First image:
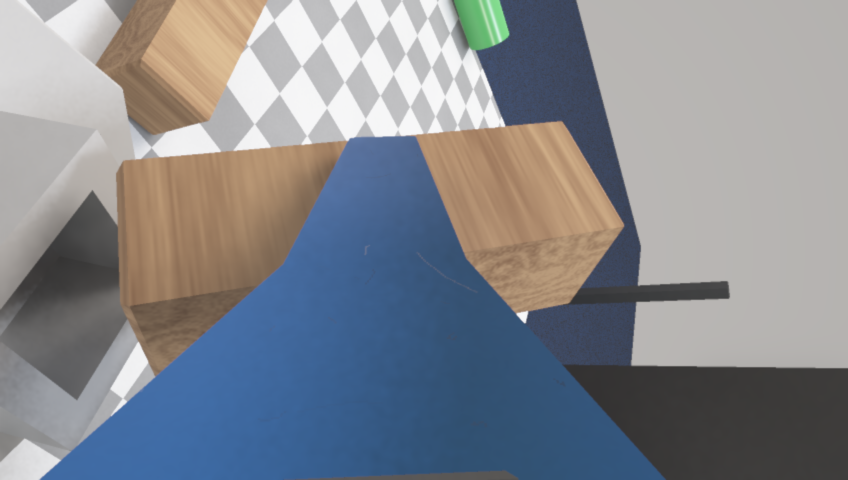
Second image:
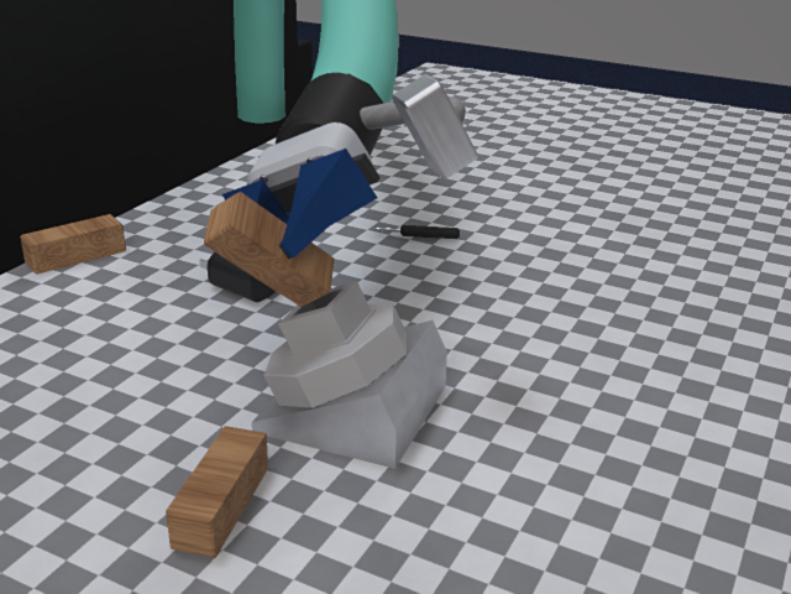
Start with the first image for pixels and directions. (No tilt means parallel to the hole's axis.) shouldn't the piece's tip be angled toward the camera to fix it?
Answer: no

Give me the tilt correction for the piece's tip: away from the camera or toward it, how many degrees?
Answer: Away from the camera, 23°

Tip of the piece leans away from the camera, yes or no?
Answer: No

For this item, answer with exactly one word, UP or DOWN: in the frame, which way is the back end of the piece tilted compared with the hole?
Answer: UP

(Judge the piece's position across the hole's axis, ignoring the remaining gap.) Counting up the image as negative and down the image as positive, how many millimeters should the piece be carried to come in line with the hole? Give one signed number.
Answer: +5 mm

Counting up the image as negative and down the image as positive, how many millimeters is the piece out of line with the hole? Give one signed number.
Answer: -5 mm

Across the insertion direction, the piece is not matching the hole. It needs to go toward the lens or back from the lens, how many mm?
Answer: Back from the lens, 6 mm.

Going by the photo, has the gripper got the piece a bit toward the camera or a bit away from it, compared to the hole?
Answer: A bit toward the camera, 6 mm.
